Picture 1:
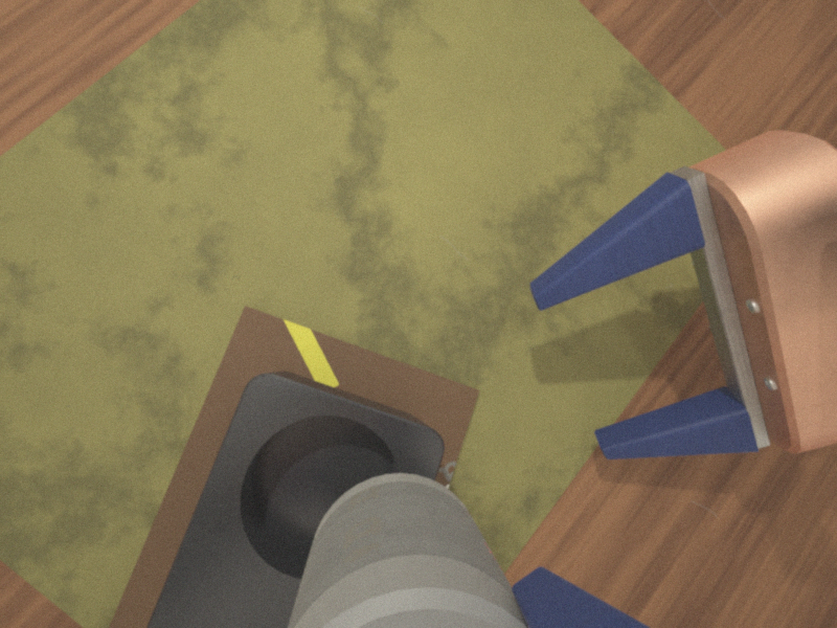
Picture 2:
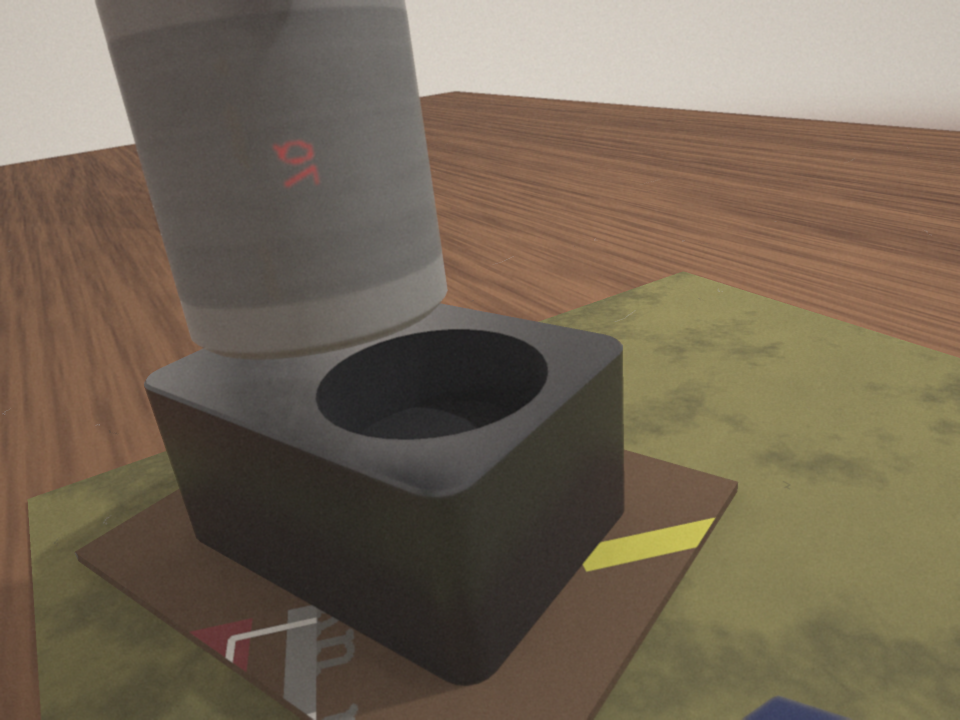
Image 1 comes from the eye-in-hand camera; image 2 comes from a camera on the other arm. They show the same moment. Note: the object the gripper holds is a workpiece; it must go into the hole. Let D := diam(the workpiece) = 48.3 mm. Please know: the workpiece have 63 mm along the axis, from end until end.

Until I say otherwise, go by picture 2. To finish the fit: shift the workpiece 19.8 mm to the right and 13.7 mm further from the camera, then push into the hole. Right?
No. Swing the workpiece's tail end 5° nearer to the camera, pivoting on its leading end. Then make that move, and push it straight in.
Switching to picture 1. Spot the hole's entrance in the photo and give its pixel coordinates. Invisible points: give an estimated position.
(323, 496)
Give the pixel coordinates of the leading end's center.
(396, 557)
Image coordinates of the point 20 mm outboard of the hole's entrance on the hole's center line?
(321, 516)
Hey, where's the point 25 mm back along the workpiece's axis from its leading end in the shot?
(402, 610)
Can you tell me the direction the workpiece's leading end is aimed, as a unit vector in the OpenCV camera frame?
[-0.10, 0.06, 0.99]
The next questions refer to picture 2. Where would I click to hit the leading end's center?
(324, 316)
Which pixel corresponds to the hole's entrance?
(432, 376)
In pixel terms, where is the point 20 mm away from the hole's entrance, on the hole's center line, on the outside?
(420, 294)
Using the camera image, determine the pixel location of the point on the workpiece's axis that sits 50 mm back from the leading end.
(263, 32)
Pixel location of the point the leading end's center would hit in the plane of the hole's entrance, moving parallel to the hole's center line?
(346, 422)
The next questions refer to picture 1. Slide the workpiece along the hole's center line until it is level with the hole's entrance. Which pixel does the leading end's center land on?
(387, 527)
